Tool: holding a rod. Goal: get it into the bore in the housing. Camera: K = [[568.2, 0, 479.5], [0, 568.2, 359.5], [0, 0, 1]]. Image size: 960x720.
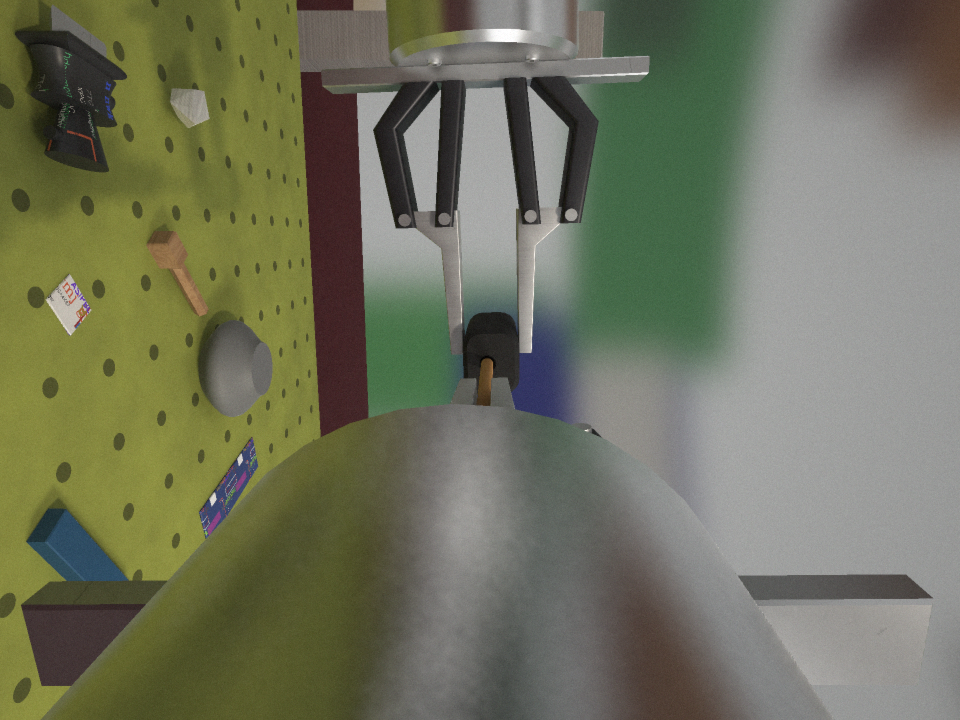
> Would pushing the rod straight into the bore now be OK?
Yes. It's lined up and straight, so push it straight in.

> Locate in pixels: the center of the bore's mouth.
(487, 363)

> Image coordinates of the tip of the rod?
(487, 363)

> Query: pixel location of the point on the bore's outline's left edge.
(479, 363)

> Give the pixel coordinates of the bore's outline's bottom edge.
(487, 371)

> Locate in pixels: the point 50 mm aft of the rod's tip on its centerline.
(484, 404)

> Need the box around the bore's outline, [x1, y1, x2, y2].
[479, 356, 494, 371]

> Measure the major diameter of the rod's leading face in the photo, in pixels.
12 px

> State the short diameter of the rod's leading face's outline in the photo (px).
11 px

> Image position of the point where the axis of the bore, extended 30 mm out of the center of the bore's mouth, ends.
(485, 385)

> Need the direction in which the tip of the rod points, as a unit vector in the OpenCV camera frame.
[0.03, -0.24, 0.97]

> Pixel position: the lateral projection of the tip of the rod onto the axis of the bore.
(487, 363)

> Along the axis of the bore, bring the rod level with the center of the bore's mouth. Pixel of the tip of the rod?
(487, 363)
